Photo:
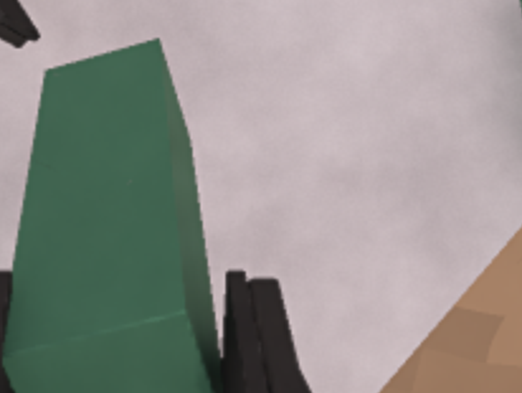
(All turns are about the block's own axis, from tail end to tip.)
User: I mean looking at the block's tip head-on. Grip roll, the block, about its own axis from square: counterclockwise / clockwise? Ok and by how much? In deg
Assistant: 17° clockwise
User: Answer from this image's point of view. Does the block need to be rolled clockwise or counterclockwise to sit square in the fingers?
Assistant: Clockwise
